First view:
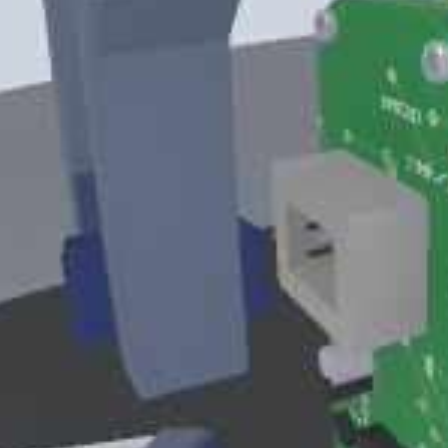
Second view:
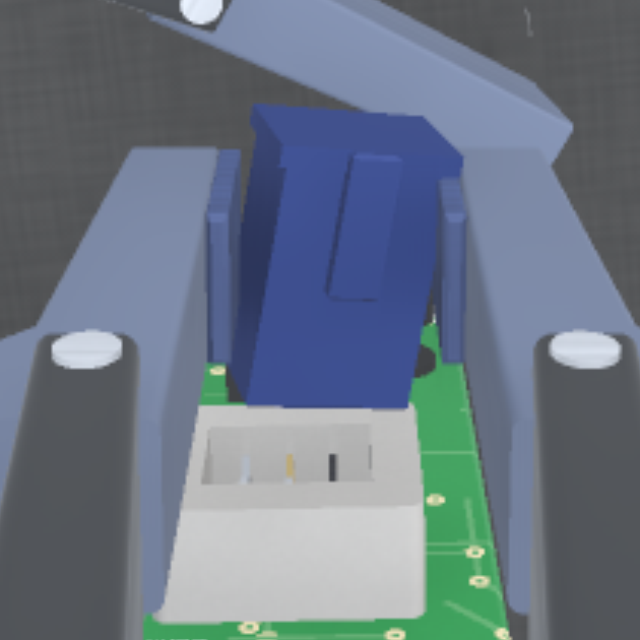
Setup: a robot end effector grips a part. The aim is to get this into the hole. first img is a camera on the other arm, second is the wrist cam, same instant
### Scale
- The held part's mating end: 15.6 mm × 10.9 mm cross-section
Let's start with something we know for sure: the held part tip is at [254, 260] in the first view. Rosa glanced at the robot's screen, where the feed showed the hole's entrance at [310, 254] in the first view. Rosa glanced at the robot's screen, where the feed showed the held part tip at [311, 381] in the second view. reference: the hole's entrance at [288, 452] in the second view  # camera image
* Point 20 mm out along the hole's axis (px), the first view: [170, 289]
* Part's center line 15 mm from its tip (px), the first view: [145, 277]
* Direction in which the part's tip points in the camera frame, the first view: [0.94, -0.16, 0.29]
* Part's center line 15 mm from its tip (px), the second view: [338, 233]
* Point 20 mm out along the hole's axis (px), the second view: [282, 254]
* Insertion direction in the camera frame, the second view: [0.02, 0.98, 0.18]
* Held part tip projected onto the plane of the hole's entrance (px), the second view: [313, 451]
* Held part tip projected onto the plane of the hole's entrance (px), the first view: [302, 248]

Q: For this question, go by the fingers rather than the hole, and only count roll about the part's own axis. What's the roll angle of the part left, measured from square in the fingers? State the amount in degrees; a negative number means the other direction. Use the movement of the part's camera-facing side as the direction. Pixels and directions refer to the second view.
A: -16

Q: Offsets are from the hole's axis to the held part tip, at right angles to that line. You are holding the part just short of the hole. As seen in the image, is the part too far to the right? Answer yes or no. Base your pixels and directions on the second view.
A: Yes

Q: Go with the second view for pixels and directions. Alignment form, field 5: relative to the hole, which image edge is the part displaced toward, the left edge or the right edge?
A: Right edge

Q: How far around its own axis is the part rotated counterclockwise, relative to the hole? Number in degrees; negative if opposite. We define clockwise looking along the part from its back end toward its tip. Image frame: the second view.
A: 16

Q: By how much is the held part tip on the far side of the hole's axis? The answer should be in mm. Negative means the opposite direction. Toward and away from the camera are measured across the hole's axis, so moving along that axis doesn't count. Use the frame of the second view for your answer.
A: 0.0

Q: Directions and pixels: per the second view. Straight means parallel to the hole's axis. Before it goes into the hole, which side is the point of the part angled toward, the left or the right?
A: It's angled toward the left.

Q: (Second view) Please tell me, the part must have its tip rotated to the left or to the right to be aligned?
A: To the right.

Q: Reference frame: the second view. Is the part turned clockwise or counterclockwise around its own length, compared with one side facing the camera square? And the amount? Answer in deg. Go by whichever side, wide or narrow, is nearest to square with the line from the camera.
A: Counterclockwise, 20 degrees

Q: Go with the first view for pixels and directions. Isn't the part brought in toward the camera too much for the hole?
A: No

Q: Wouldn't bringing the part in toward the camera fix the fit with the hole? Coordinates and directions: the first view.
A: Yes

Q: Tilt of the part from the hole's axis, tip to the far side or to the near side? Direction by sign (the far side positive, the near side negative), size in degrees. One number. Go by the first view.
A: -10

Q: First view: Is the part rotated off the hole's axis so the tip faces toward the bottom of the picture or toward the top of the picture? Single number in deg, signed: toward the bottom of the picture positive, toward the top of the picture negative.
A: 5

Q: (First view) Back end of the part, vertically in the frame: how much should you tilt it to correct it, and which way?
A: 5°, down
